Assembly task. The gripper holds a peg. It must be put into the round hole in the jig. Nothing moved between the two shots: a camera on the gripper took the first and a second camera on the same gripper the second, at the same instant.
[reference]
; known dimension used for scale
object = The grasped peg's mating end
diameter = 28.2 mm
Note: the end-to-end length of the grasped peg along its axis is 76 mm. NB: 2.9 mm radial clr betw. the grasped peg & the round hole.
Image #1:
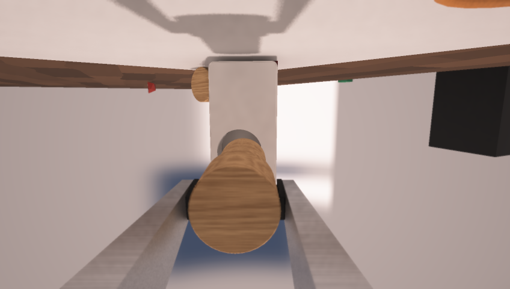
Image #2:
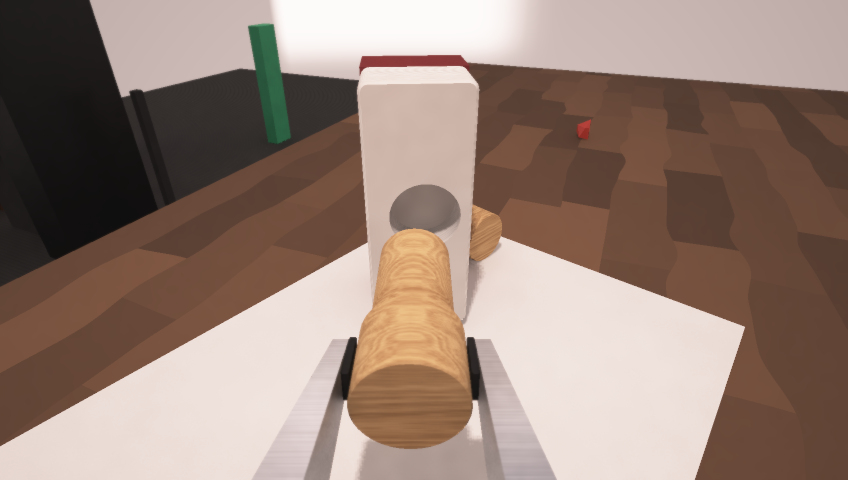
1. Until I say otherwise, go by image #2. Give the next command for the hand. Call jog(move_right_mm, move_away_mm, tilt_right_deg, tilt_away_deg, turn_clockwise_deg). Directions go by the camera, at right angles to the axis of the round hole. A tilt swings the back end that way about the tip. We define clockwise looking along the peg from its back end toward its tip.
jog(6.9, -0.5, 4, 2, 0)
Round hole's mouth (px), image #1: (239, 151)
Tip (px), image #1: (243, 160)
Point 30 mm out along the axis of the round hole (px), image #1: (233, 160)
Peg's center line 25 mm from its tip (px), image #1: (241, 171)
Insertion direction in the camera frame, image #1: [0.07, -0.16, 0.98]
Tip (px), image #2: (414, 258)
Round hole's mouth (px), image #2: (425, 217)
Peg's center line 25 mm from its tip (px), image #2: (413, 295)
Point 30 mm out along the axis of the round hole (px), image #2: (430, 250)
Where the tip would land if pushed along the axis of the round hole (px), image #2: (410, 220)
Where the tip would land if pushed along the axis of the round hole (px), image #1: (248, 150)
